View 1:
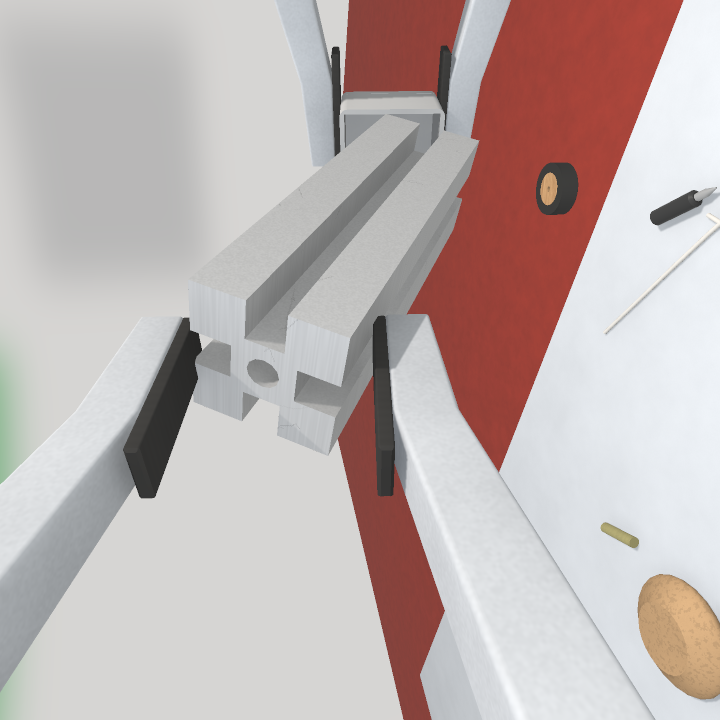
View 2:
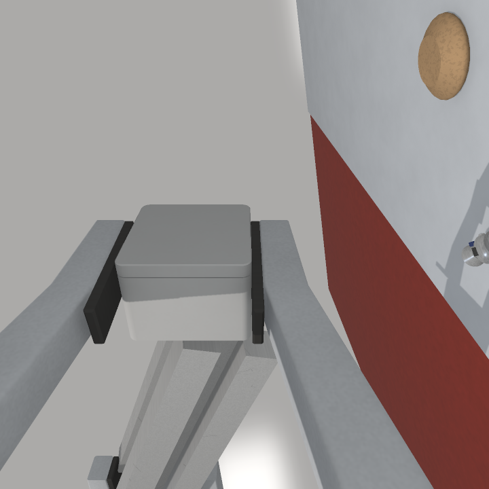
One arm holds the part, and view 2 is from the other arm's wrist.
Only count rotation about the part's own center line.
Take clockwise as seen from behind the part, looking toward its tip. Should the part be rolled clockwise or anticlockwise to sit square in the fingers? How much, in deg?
anticlockwise, 10°
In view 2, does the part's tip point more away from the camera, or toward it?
toward
